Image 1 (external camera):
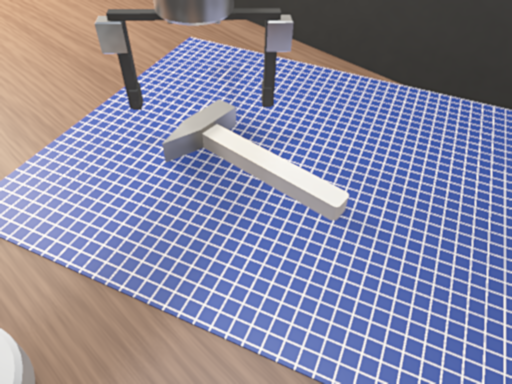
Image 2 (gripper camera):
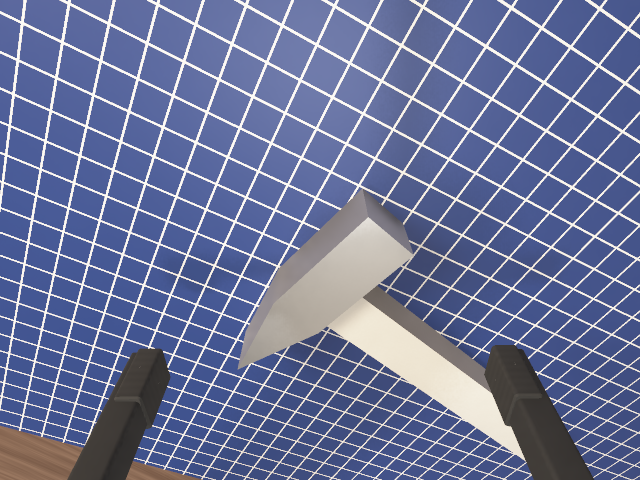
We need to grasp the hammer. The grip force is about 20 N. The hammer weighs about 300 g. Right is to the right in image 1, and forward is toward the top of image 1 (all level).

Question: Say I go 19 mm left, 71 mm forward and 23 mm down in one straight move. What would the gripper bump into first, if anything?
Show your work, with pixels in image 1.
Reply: Path of the gripper's tip: [202, 104] to [192, 85]
Height above the table: 44 mm to 22 mm
Nothing is in the way.
Answer: Nothing
